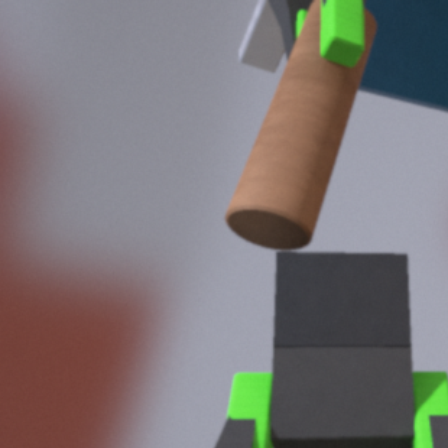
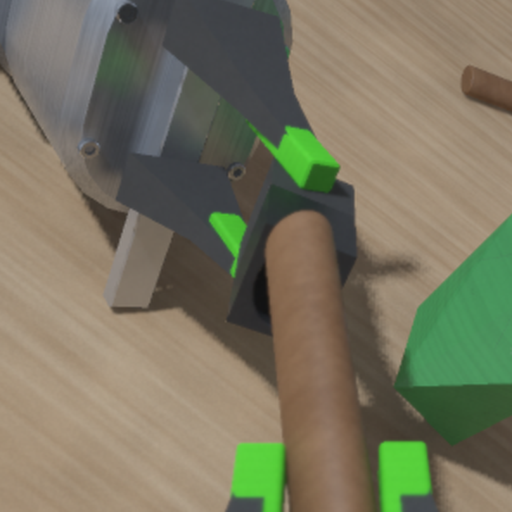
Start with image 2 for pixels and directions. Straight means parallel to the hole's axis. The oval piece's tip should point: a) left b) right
b

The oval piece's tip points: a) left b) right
a

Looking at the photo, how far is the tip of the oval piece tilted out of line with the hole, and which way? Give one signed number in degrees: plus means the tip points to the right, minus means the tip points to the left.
-7°

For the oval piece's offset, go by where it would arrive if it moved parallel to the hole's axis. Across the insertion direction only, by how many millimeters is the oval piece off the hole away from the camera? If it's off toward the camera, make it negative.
-14 mm

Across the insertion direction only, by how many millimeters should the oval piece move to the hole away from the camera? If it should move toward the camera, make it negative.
+14 mm

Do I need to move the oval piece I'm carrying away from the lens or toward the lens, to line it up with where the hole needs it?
I need to move it away from the lens.

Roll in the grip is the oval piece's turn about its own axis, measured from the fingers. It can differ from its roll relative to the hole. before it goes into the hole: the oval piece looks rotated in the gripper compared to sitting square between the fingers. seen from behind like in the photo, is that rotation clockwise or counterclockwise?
clockwise

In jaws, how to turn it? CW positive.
-19°

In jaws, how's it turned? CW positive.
+19°

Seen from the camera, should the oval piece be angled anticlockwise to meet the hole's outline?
No

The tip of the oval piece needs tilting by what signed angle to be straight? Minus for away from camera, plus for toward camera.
-15°

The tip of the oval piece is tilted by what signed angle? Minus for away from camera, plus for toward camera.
+15°

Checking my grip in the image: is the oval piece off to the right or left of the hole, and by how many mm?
Right, 1 mm

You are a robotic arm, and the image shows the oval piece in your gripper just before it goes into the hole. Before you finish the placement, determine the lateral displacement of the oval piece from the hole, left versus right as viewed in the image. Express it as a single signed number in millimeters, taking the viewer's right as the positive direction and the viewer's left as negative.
+1 mm

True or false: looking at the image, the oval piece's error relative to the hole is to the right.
True
